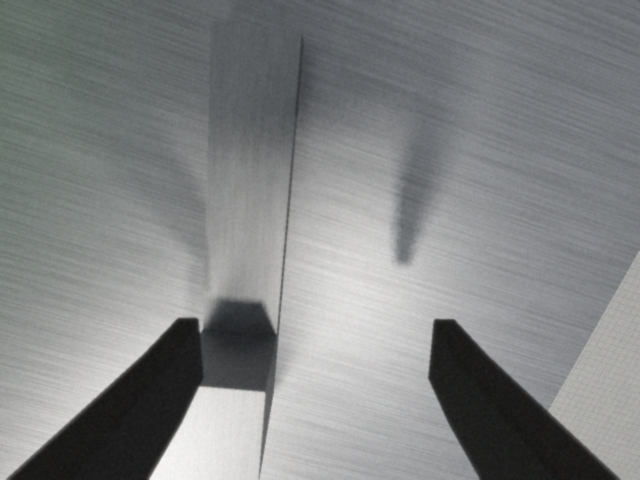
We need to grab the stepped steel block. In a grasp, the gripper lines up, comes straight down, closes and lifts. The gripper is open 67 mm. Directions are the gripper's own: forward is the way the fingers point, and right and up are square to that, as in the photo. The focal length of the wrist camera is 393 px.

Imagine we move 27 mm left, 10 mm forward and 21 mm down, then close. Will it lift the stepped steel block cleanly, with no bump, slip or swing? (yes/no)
yes

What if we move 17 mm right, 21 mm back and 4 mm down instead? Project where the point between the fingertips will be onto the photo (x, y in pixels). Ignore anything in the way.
[387, 411]

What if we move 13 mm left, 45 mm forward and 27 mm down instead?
[284, 349]
